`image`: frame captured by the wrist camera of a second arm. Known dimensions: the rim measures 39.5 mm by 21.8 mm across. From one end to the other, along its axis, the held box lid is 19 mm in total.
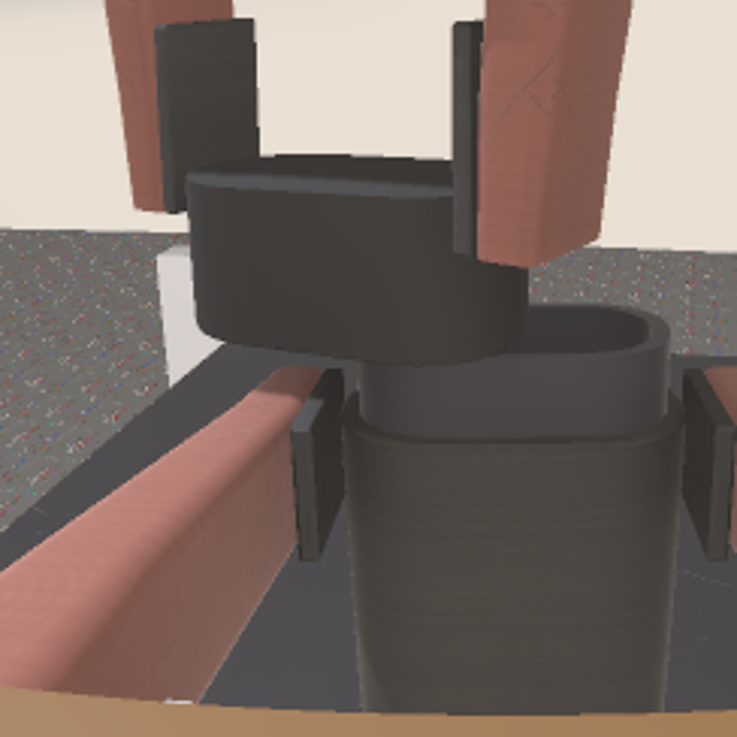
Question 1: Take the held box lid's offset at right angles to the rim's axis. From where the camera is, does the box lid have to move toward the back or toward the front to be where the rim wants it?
front
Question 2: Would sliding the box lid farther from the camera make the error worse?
Yes
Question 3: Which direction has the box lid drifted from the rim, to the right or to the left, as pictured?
It has drifted to the left.
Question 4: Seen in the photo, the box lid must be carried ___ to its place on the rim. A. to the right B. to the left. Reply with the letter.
A
